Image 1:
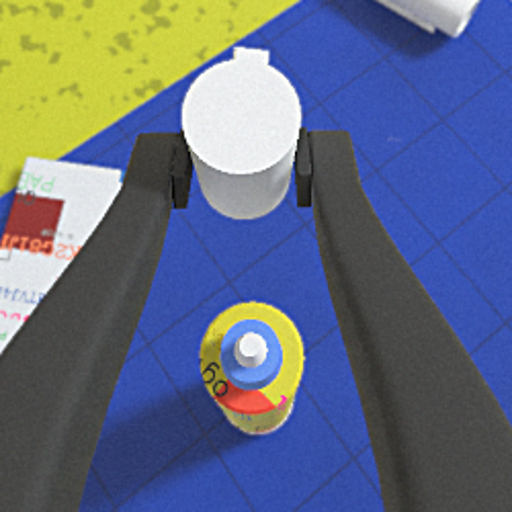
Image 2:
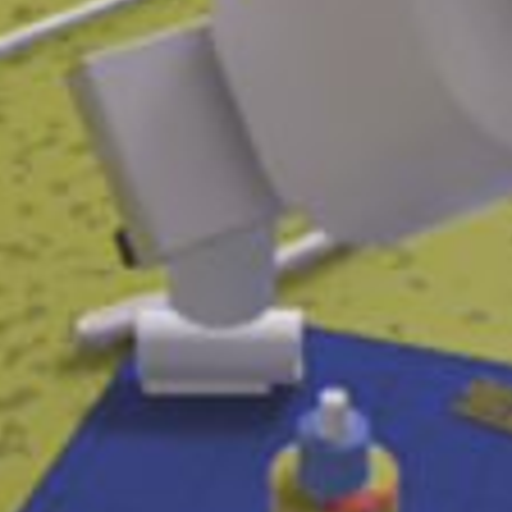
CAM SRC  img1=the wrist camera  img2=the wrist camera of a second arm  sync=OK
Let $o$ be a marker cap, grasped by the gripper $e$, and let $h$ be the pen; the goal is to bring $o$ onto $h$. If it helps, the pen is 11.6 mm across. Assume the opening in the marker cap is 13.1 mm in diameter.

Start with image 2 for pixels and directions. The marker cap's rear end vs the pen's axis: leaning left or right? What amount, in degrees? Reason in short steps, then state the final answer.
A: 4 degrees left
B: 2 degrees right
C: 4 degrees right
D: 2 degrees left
Lower end at (219, 296)
10 mm back along its center line: (221, 245)
If it were straight, that would be at (217, 242)
The difference has a component of 4.5 px right
At about 6.45 px/mm, that's 4.5 / 6.45 = 0.7 mm
Its rear end leans asin(0.7 / 10) = 4° that way, so its lower end points left
So: C

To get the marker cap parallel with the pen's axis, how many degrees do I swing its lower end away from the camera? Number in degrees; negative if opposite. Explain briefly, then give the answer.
If it were straight, the marker cap would be seen about 55° from end-on
It's seen about 51° from end-on
Its rear end leans 55 - 51 = 4° towards the camera, so its lower end points away from the camera
So: -4

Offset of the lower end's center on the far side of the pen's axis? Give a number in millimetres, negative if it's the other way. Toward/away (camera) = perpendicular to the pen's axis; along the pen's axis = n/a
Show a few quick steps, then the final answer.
Lower end at (219, 296), pen at (333, 397)
Gap along the axis ≈ 1.7 mm
Pushed straight on, it lands at (219, 305)
Its miss has a component of 94.6 px away from the camera
Scale that way ≈ 3.85 px/mm
Offset = 94.6 / 3.85 = 24.6 mm
So: 24.6
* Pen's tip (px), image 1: (249, 345)
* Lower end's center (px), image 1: (244, 173)
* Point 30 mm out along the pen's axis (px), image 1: (244, 316)
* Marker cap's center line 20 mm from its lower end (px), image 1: (243, 146)
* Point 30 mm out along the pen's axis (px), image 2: (333, 225)
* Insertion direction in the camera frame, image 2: [0.04, 0.80, 0.60]
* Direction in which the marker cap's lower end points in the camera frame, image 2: [-0.02, 0.75, 0.66]
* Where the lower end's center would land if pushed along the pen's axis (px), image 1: (244, 176)

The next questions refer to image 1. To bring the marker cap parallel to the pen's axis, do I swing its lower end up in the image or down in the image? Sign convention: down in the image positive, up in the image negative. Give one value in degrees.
6

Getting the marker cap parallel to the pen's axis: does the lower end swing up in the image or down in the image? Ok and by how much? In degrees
6 degrees down
